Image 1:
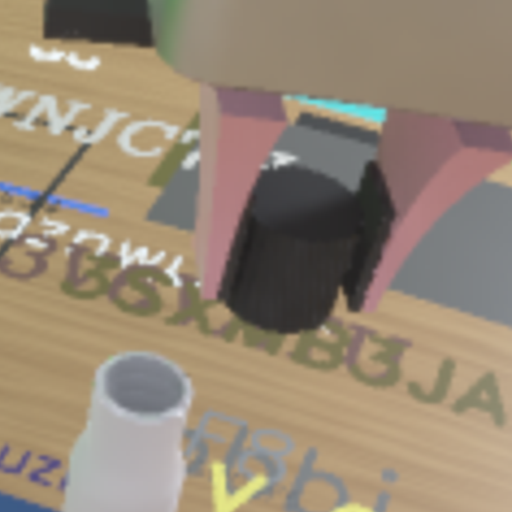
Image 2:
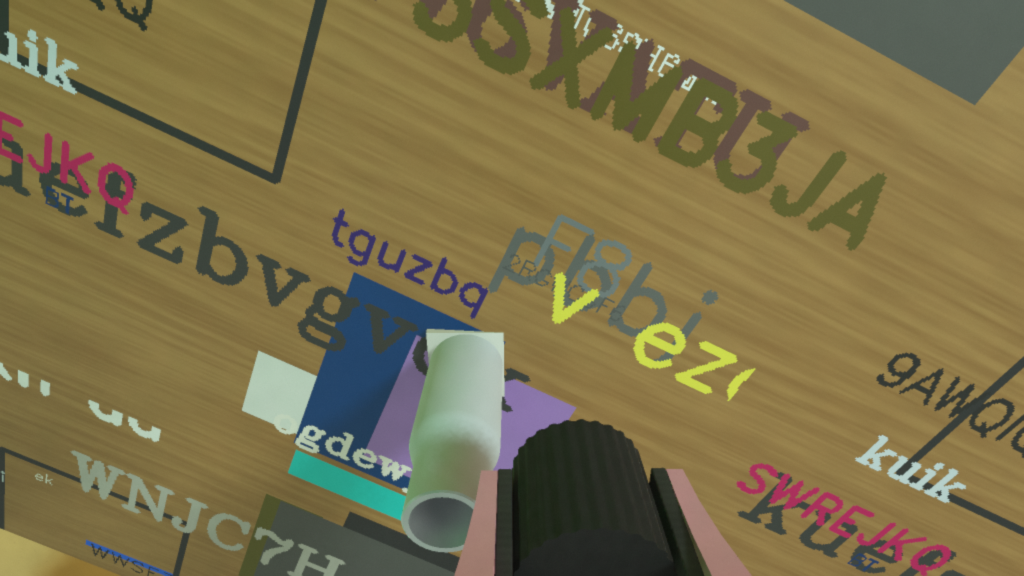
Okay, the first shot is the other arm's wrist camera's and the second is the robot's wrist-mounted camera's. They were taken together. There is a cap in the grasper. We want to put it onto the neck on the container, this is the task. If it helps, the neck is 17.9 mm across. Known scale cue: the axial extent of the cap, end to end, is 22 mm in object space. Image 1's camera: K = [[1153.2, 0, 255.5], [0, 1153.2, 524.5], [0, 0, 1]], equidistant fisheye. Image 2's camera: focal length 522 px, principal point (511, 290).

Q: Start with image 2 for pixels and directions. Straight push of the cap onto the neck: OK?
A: Not yet. Move the cap 25.3 mm left and 20.9 mm away from the camera. Then push it straight on.
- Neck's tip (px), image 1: (143, 384)
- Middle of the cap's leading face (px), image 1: (275, 293)
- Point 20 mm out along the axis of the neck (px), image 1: (161, 302)
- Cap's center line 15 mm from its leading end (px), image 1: (293, 233)
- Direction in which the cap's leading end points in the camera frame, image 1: [-0.21, 0.60, 0.77]
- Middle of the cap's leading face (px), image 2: (576, 471)
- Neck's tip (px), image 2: (444, 523)
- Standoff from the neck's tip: 6.6 mm
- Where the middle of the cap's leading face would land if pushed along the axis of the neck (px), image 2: (572, 445)
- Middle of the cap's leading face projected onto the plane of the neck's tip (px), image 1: (267, 318)

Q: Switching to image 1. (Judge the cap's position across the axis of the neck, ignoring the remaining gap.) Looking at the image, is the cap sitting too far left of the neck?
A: No

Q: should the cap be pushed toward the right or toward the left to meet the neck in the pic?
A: toward the left
